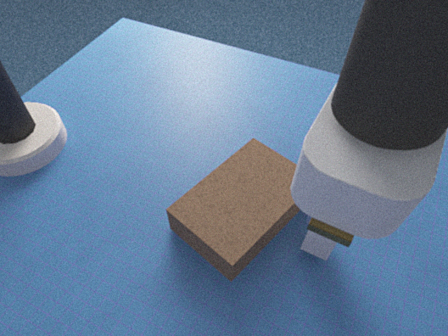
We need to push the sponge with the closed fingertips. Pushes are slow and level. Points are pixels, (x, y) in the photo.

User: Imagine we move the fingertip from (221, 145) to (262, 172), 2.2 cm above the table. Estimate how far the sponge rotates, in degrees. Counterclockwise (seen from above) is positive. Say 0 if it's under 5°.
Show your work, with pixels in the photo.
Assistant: In the photo, it goes mostly right.
The center of mass is at (243, 203).
The push's line passes above the center of mass.
Pushing right, above the center of mass, turns it clockwise.
Answer: -28
